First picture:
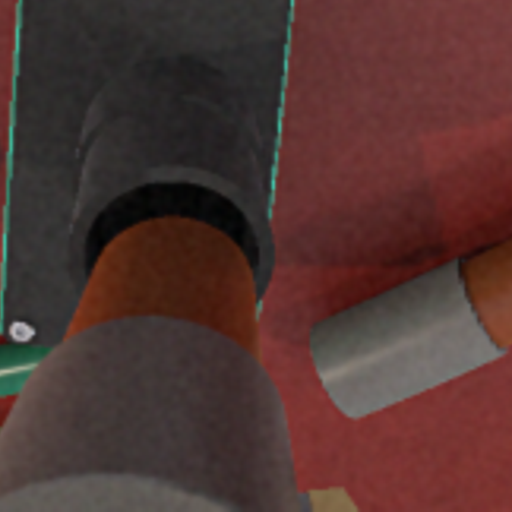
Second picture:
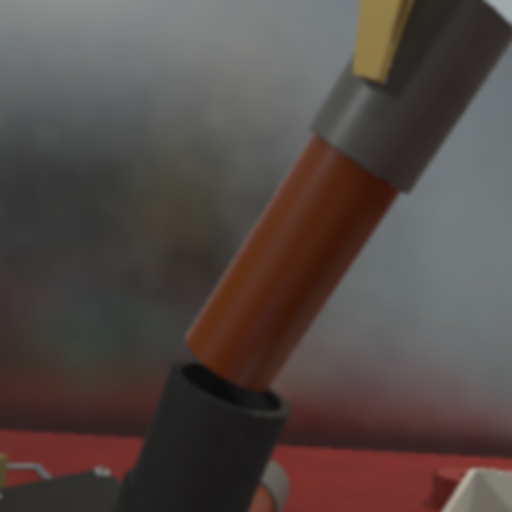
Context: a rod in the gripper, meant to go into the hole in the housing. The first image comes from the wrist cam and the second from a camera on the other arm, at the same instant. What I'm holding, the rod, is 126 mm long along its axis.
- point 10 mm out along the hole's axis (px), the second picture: (243, 358)
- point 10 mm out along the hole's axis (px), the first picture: (171, 280)
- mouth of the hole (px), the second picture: (231, 386)
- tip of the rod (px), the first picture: (172, 292)

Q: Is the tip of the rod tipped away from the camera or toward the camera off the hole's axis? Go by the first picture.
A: away

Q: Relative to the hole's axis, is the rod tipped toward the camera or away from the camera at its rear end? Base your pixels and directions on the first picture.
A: toward

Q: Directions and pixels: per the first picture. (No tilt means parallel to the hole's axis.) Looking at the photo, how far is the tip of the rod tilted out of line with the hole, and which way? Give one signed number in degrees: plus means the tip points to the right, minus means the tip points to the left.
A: 2°

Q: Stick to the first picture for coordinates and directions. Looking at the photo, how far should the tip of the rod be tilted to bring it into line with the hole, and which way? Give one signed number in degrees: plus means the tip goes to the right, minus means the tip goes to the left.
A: -2°
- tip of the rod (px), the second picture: (228, 361)

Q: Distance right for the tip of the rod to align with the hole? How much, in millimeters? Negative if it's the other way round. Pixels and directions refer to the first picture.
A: -0.2
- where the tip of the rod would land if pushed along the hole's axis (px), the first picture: (172, 277)
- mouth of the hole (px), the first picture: (171, 258)

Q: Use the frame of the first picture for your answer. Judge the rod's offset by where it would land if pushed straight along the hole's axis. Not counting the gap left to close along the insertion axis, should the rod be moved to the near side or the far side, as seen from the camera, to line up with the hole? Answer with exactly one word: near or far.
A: near

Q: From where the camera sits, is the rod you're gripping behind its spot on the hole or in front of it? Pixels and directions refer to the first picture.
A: Behind
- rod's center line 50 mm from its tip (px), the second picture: (314, 229)
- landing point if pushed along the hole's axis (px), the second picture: (220, 380)
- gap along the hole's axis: 6.8 mm
